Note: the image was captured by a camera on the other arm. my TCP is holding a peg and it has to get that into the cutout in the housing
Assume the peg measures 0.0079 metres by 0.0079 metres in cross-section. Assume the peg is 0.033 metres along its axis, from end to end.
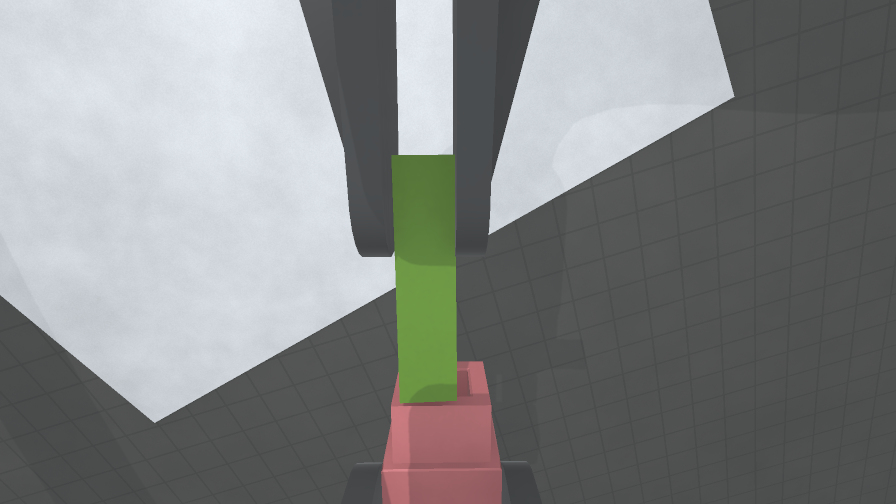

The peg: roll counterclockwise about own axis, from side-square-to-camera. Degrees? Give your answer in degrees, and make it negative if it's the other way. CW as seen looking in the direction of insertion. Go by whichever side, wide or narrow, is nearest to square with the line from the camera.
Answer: 1
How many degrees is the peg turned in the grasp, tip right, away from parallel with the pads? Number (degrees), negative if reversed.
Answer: 1
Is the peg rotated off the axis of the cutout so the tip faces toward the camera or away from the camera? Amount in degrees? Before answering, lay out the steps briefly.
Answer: If it were straight, the peg would be seen about 62° from end-on
It's seen about 63° from end-on
Its rear end leans 63 - 62 = 1° away from the camera, so its tip points toward the camera
Answer: toward, 1°
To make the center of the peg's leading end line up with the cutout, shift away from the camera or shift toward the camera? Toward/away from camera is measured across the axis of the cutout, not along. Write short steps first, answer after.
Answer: Tip at x=427, y=388, cutout at x=441, y=381
Gap along the axis ≈ 1.4 mm
Pushed straight in, it lands at x=428, y=397
Its miss has a component of 15.3 px toward the camera
Scale that way ≈ 3.27 px/mm
Offset = 15.3 / 3.27 = 4.7 mm
Answer: away
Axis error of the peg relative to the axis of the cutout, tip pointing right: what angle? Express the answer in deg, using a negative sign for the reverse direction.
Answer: 0
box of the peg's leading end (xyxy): [399, 375, 457, 403]
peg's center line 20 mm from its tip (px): x=424, y=253
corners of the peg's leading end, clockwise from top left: x=401, y=377, x=452, y=375, x=457, y=400, x=399, y=403
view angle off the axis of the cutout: 62°
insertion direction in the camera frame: [0.01, 0.98, 0.20]
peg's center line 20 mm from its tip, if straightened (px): x=425, y=254
